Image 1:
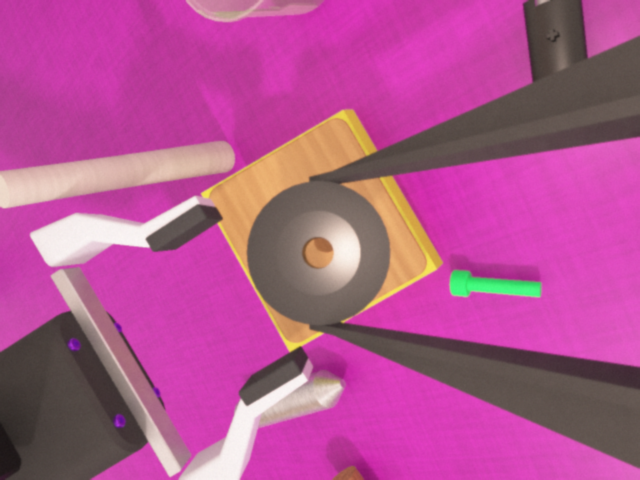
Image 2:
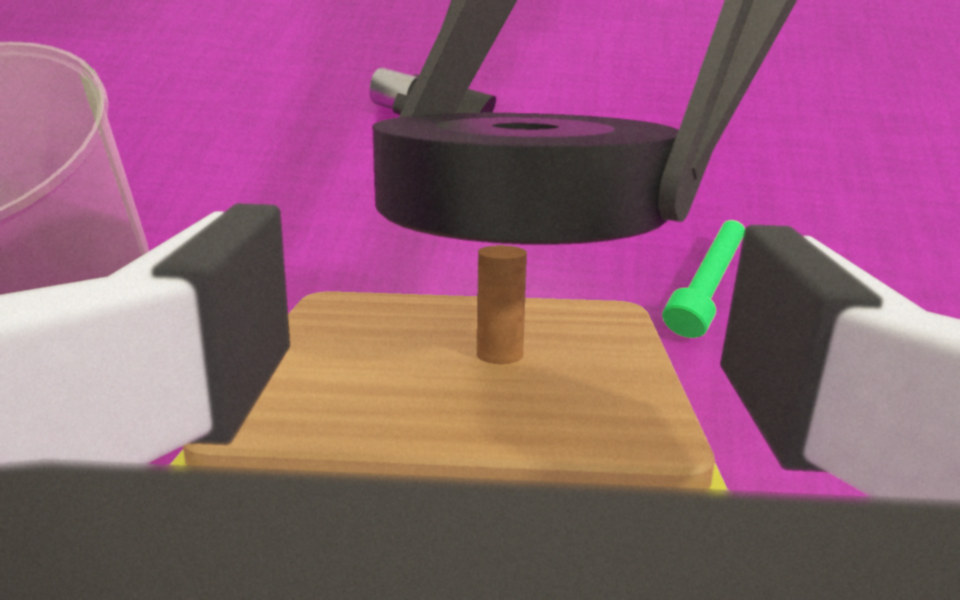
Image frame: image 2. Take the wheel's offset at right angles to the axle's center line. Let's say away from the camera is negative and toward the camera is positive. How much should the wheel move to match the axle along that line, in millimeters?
-4 mm

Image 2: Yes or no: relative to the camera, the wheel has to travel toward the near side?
No

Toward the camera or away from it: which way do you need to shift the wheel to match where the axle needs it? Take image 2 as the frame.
Away

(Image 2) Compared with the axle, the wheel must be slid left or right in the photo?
Left

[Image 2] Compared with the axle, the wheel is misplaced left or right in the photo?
Right
